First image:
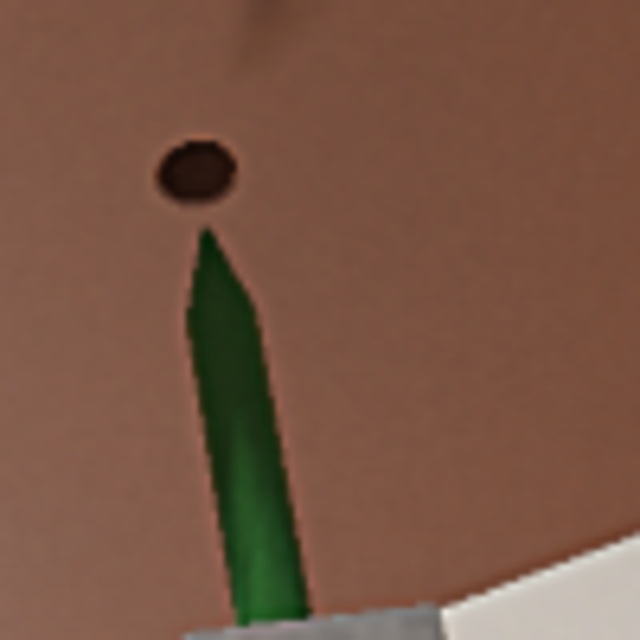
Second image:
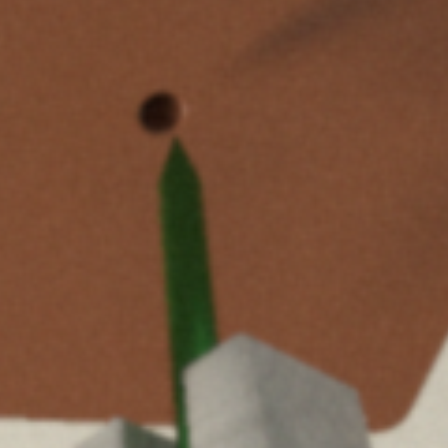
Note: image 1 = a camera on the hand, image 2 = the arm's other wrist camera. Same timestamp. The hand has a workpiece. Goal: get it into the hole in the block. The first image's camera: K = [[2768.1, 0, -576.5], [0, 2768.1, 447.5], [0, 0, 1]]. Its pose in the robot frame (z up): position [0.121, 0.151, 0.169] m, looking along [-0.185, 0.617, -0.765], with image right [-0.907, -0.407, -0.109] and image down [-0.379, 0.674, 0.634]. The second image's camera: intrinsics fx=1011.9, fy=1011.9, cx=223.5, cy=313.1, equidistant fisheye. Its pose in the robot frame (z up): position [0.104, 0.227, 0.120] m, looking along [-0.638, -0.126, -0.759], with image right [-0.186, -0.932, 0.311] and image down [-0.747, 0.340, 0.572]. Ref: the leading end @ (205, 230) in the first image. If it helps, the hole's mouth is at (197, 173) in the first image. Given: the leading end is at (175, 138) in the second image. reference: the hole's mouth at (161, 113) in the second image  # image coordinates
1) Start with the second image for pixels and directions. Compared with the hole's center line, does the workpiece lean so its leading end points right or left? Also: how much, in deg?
right, 12°
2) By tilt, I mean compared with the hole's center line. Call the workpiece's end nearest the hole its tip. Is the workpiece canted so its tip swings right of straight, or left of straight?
Right
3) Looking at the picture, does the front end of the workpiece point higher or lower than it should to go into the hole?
higher
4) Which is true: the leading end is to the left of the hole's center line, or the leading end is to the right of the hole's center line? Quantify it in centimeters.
0.0 cm
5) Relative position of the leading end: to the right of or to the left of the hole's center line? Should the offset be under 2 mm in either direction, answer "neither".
neither
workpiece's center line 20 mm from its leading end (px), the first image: (265, 569)
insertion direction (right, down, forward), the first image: [0.11, -0.63, 0.77]
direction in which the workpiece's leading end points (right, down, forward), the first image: [0.00, -0.86, 0.52]
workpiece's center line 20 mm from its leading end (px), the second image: (192, 332)
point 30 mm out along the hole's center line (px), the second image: (284, 308)
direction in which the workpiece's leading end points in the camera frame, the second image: [-0.09, -0.79, 0.60]
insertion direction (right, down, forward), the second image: [-0.31, -0.57, 0.76]
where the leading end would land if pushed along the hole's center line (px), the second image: (160, 113)
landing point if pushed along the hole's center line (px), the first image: (195, 175)
